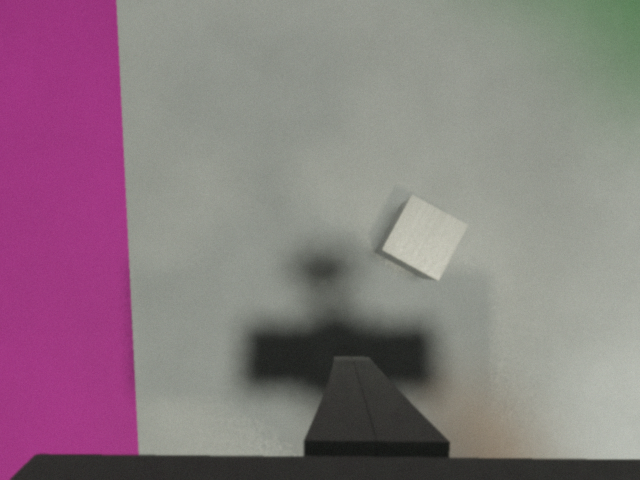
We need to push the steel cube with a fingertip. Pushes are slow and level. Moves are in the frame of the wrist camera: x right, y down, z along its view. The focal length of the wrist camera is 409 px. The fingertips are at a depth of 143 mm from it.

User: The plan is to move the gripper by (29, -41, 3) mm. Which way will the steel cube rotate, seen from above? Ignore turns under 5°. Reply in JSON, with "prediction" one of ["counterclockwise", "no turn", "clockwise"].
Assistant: {"prediction": "counterclockwise"}

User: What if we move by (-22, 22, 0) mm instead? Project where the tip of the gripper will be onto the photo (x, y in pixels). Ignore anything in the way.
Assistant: (289, 426)
